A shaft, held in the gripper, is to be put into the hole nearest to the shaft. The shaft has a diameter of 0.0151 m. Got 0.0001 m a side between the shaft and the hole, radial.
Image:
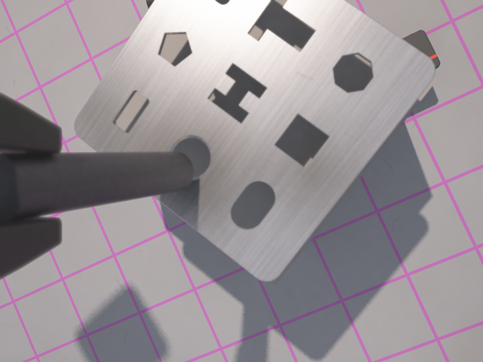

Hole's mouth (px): (190, 157)
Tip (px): (176, 171)
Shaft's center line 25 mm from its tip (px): (134, 175)
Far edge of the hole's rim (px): (171, 156)
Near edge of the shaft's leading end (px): (193, 172)
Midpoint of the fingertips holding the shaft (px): (43, 185)
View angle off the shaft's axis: 32°
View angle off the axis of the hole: 16°
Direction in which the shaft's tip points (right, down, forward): [0.39, -0.08, 0.92]
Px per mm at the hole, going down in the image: 2.6
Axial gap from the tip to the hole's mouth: 0.3 cm
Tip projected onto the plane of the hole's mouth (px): (178, 171)
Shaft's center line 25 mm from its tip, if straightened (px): (151, 171)

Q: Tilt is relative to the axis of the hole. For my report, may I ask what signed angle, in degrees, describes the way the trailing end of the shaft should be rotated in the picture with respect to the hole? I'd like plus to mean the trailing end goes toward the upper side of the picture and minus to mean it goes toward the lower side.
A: +3°

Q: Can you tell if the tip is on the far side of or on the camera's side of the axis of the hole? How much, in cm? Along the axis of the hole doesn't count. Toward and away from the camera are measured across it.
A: 0.4 cm to the far side

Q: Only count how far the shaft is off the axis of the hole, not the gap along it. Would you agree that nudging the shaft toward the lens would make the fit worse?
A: No

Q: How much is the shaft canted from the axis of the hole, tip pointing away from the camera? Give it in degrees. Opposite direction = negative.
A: -13
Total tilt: 14°
